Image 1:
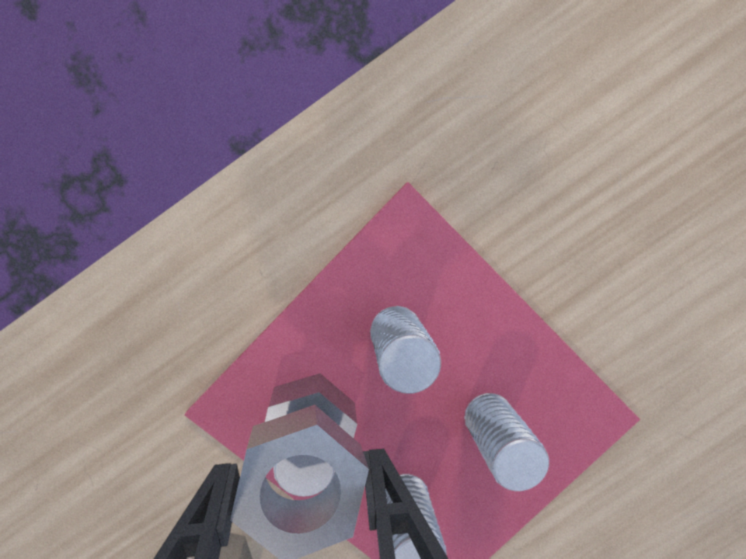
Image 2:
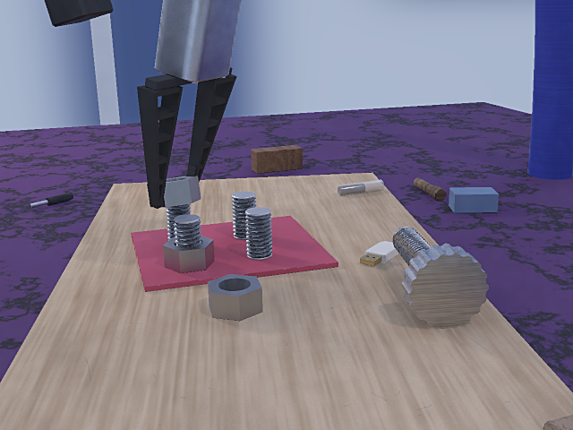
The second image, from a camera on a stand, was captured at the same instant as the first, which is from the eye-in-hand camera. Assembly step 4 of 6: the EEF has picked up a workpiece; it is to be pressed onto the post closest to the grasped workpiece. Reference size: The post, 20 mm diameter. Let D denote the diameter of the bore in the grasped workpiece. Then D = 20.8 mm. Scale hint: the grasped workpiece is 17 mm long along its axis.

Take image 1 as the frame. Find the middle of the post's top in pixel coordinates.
(304,470)
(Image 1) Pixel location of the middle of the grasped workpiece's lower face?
(300,465)
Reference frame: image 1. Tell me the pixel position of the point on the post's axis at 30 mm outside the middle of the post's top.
(298,541)
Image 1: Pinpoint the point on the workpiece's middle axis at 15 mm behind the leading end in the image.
(300,490)
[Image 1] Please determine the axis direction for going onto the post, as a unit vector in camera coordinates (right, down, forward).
[-0.09, -0.21, 0.97]
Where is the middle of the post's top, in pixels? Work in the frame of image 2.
(186,218)
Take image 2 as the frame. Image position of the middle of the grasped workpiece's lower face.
(176,203)
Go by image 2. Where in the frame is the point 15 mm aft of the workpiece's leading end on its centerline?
(172,182)
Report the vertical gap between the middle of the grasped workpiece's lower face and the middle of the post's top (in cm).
1.0 cm
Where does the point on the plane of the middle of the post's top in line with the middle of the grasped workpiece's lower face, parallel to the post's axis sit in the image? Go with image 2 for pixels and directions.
(177,216)
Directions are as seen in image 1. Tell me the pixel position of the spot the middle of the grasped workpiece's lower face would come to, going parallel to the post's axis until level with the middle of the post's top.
(302,446)
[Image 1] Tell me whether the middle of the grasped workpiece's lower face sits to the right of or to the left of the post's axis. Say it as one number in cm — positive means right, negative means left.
-0.1
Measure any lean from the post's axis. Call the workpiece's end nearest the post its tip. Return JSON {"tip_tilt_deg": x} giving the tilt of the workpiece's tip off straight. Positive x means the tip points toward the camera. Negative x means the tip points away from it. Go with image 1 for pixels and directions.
{"tip_tilt_deg": -9.6}
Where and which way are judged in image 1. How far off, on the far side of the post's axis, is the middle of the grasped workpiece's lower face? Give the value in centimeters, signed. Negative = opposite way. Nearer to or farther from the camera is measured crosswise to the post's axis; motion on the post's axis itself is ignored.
-0.9
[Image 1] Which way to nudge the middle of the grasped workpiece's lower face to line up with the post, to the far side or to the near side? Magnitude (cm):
Far side, 0.9 cm
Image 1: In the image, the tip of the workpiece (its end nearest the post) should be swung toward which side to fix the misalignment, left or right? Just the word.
right
